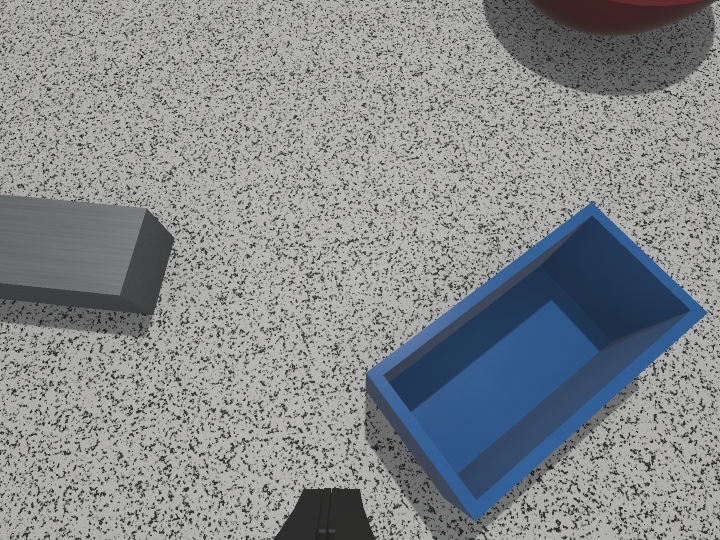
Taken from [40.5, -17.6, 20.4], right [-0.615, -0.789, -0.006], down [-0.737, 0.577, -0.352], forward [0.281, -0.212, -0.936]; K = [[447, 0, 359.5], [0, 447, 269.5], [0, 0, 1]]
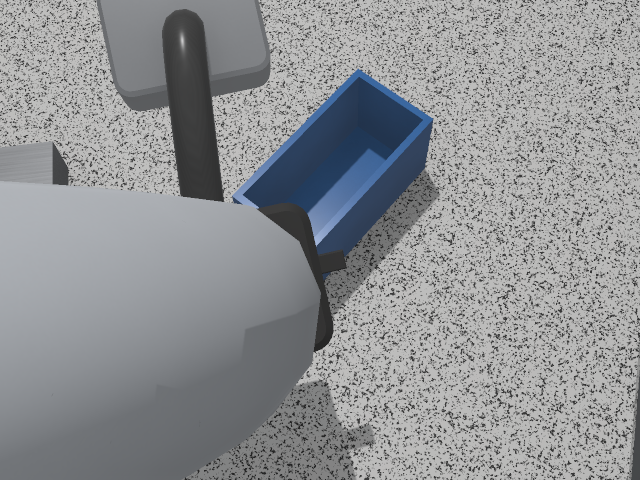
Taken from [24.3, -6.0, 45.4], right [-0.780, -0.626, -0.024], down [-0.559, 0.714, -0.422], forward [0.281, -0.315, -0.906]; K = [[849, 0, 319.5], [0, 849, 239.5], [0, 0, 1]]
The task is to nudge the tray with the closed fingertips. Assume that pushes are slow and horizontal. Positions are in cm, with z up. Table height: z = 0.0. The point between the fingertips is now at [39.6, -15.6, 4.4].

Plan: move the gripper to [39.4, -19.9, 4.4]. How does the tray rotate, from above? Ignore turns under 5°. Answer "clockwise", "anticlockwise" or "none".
none

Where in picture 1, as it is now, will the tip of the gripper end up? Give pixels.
[435, 420]
